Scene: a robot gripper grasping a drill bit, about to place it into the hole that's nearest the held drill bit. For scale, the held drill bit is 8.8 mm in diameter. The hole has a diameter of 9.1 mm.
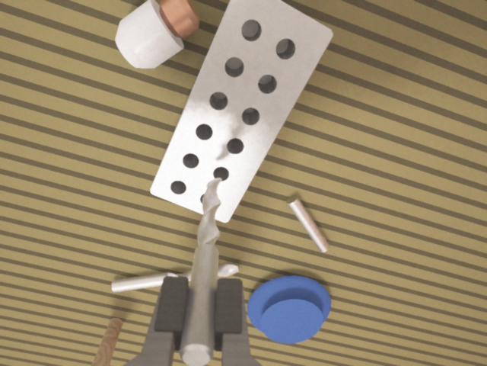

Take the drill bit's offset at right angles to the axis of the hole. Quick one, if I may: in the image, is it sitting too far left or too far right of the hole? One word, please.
left
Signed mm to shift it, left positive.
-3 mm
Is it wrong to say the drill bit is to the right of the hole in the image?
Yes
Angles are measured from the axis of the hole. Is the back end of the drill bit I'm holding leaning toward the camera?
No.
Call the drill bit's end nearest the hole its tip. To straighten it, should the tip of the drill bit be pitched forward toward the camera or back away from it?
The tip should be pitched back away from the camera.
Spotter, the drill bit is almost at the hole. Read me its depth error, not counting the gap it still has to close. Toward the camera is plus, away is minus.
+3 mm
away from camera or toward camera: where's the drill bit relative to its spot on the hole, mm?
toward camera, 3 mm
